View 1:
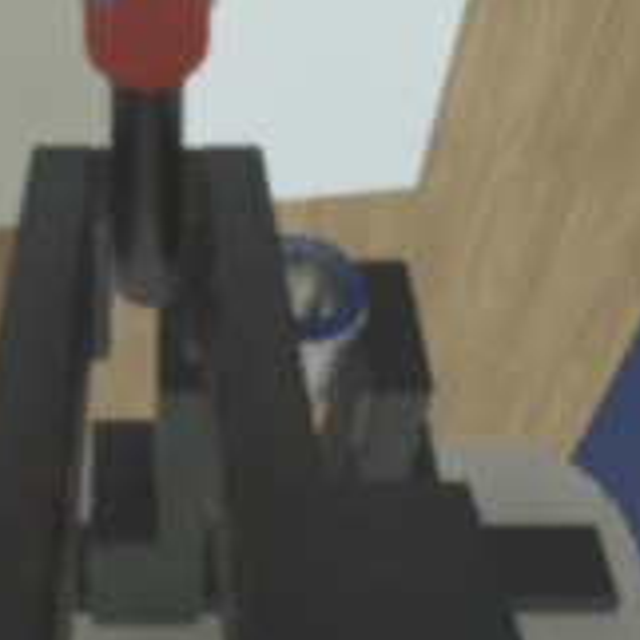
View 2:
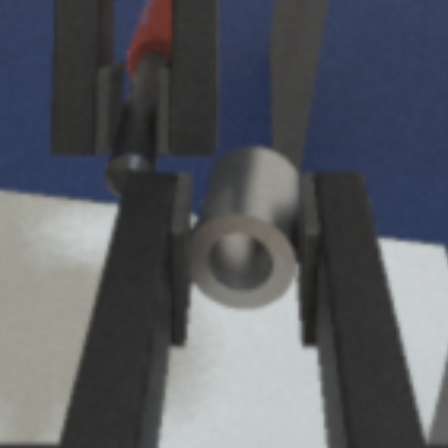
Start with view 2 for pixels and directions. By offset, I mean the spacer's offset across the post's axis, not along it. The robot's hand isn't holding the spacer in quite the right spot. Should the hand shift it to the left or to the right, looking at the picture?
It should shift it to the left.

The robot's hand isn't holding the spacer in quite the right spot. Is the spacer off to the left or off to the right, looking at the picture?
It's off to the right.

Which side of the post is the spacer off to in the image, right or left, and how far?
Right, 21.6 mm

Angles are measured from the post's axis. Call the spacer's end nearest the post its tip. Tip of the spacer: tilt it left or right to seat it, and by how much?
Left by 7°

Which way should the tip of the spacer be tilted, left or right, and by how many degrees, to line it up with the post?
Left, 7 degrees

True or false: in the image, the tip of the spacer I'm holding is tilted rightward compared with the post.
True
